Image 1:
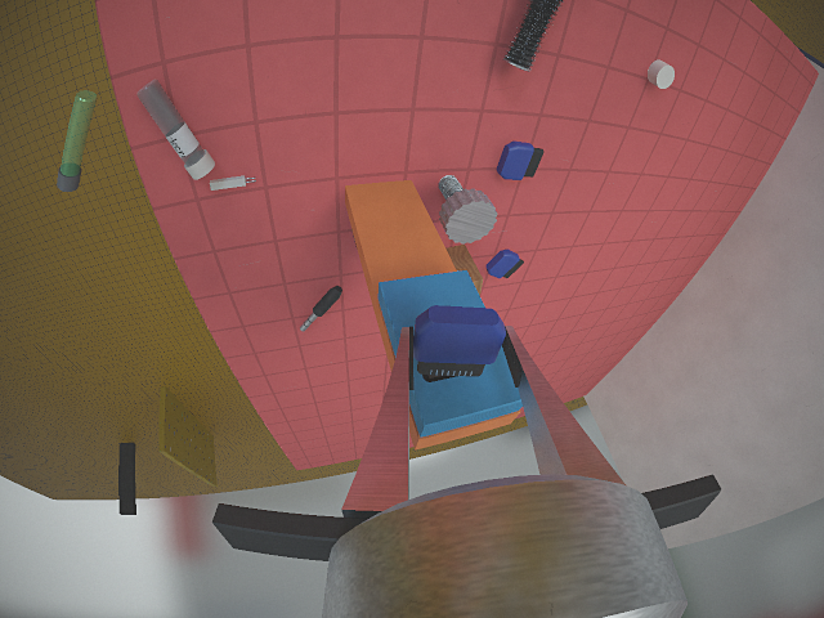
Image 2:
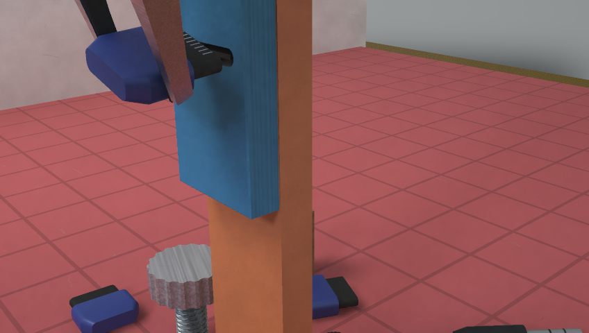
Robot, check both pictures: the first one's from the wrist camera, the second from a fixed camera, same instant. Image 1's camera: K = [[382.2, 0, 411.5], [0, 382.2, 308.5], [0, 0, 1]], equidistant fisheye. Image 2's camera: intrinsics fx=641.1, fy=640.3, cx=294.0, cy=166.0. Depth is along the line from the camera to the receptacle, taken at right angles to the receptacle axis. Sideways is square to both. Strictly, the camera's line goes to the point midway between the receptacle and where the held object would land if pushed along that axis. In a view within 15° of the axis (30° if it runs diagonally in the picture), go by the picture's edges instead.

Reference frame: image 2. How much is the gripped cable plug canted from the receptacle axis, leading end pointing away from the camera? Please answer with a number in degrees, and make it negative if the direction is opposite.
-1
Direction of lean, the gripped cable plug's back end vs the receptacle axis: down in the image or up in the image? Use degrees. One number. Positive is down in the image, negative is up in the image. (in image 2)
+5
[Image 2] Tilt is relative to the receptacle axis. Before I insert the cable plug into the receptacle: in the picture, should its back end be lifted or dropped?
Lifted
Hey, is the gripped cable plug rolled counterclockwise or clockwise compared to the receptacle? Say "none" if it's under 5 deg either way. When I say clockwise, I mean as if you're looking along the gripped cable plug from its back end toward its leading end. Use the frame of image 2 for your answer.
Clockwise
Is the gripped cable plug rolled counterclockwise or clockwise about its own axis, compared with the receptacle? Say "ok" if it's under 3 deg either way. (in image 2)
Clockwise
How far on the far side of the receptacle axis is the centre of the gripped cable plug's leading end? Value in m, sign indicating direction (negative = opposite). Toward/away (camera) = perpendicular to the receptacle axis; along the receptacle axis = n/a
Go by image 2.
-0.004
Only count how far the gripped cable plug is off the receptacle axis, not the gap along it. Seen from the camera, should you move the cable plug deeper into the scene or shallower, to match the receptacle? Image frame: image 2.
Deeper
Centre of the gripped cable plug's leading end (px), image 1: (449,370)
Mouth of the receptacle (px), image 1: (453,370)
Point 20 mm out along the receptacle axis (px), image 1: (463,345)
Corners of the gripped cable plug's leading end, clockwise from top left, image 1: (417,363), (481,365), (482,377), (417,374)
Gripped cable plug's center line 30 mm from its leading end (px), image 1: (462,321)
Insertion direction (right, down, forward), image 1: [-0.10, 0.61, 0.78]
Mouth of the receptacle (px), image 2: (210,53)
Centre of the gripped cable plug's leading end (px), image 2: (198,49)
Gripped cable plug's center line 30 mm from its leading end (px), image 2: (115,71)
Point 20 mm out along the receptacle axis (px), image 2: (157,61)
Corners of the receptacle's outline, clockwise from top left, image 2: (188,39), (232,49), (233,68), (189,56)
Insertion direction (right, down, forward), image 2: [0.76, -0.24, 0.60]
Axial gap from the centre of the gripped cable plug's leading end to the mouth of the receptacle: 0.007 m
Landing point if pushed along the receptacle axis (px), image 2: (215,46)
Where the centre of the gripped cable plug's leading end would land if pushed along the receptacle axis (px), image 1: (447,377)
